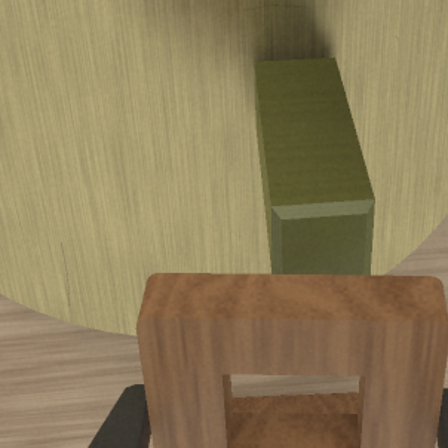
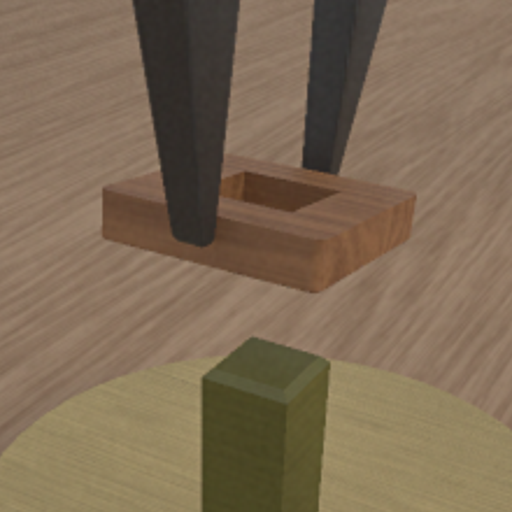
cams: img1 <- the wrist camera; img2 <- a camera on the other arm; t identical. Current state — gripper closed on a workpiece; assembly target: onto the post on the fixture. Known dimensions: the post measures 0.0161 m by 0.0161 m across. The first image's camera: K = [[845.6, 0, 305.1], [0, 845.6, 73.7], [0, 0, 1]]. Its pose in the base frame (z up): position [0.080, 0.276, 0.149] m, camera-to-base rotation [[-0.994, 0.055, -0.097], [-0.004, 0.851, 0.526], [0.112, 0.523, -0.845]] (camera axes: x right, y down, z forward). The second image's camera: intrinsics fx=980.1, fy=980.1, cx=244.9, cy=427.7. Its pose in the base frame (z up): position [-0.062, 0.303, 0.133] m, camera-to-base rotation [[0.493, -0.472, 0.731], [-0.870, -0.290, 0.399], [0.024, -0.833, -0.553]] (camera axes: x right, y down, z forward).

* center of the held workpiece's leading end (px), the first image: (295,371)
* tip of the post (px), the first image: (323,248)
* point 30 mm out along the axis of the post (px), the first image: (354,413)
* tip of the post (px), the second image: (267,361)
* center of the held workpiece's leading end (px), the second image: (262,238)
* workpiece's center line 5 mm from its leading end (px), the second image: (265,208)
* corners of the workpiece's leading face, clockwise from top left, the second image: (96,237), (220,194), (412,238), (317,295)
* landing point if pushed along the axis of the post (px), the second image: (258,338)
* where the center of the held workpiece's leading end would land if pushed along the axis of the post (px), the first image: (283,275)

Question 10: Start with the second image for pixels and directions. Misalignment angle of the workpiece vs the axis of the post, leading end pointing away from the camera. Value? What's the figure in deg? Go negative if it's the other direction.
-6.3

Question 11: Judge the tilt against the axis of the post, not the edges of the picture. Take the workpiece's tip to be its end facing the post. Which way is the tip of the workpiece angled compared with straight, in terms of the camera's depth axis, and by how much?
Toward the camera, 6.3°

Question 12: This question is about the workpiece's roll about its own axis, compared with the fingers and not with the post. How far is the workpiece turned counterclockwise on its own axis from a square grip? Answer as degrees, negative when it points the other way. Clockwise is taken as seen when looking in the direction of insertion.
0.0

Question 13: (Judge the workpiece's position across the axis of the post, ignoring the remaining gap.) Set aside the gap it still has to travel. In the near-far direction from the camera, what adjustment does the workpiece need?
Move it nearer the camera.

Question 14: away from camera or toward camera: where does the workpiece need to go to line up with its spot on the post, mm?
toward camera, 8.1 mm

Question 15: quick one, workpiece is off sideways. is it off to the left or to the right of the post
to the left

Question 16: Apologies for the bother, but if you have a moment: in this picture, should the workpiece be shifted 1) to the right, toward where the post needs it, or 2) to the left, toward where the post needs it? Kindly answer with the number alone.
1

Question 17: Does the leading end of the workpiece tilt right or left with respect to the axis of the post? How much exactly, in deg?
3.3° left

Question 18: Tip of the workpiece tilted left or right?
Left
